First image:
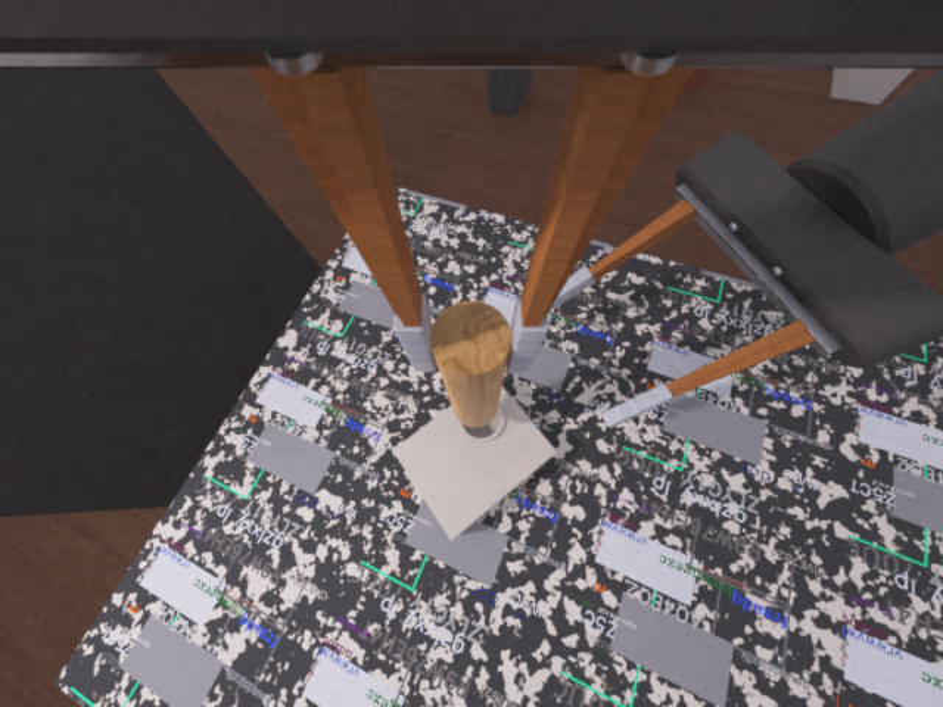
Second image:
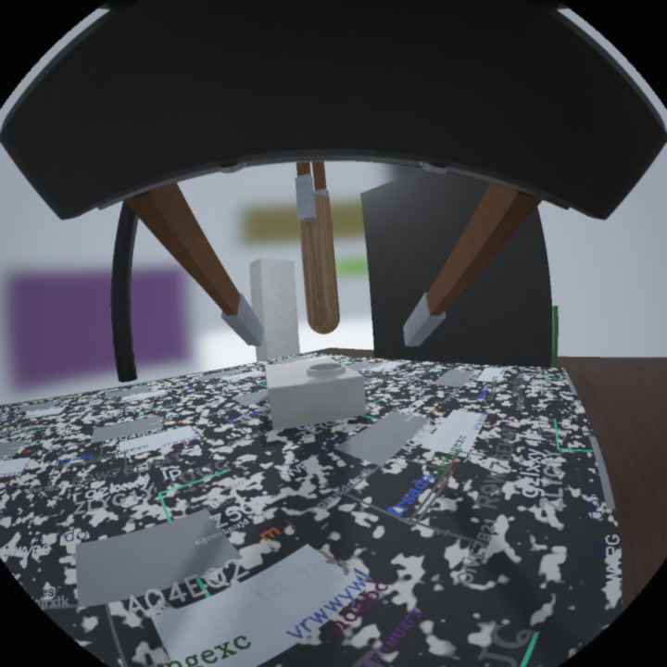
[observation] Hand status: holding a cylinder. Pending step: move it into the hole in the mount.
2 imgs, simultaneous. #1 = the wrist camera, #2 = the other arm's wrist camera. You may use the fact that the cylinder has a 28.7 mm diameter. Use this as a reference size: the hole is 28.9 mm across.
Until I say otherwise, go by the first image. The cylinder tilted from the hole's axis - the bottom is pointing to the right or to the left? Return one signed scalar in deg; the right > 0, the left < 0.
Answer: -4
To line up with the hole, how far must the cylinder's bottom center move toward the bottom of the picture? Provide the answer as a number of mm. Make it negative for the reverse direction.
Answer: 0.7
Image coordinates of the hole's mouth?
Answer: (481, 418)
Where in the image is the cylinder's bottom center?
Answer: (475, 409)
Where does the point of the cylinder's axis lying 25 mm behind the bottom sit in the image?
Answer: (474, 400)
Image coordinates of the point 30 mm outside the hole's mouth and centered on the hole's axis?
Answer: (478, 410)
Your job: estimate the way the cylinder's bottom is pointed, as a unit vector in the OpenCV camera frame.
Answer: [0.02, 0.36, 0.93]
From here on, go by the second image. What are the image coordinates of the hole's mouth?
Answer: (325, 366)
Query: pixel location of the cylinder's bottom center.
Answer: (325, 334)
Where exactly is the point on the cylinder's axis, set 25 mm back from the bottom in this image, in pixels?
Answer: (322, 305)
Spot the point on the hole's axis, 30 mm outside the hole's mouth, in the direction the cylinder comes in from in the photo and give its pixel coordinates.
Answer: (323, 332)
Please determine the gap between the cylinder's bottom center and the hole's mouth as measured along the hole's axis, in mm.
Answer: 28.2 mm
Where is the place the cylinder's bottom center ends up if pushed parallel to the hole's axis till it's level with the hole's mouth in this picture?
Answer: (327, 365)
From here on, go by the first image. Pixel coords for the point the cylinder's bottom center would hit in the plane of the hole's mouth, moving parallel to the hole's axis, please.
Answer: (478, 417)
